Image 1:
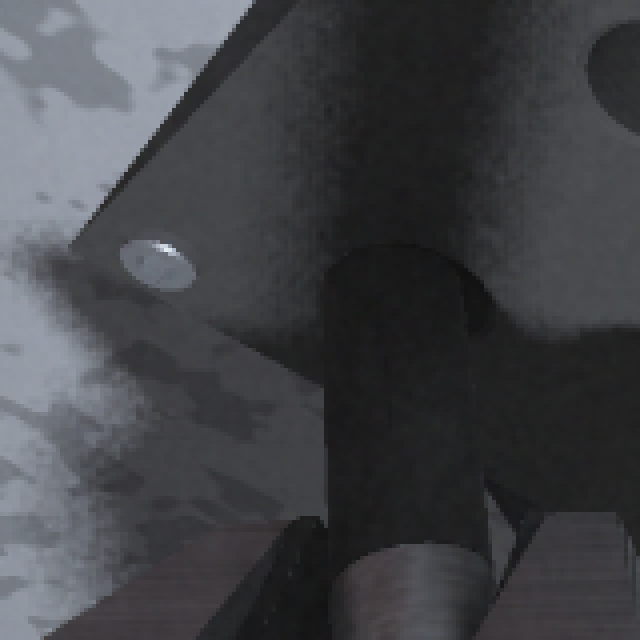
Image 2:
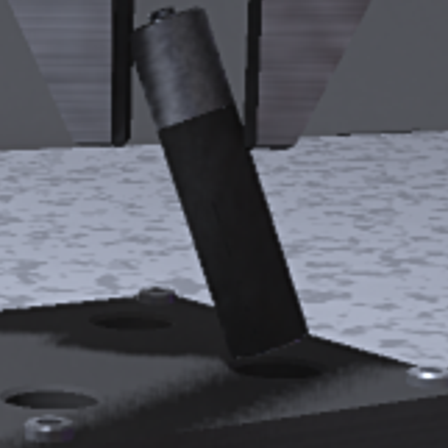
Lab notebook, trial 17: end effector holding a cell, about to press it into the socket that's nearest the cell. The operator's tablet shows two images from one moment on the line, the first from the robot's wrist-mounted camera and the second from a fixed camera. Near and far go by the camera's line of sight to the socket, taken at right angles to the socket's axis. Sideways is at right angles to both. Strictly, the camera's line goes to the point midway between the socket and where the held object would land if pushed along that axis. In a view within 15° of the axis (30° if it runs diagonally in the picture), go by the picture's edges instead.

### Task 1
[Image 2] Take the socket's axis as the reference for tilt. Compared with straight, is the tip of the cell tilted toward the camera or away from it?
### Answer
The tip is tilted 5° toward the camera.
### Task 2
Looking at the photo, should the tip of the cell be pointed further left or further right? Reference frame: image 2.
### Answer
It should be pointed further left.
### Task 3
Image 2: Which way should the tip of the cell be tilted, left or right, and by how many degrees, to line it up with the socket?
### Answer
Left, 20 degrees
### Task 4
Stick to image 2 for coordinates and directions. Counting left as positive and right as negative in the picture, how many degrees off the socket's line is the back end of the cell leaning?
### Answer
20°
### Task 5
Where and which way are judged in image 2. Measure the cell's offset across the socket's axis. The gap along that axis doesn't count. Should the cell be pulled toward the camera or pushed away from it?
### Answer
pushed
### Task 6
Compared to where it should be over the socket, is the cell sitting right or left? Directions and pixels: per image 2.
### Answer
left
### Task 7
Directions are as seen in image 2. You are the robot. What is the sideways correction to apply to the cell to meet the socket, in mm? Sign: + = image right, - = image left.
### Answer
+1 mm
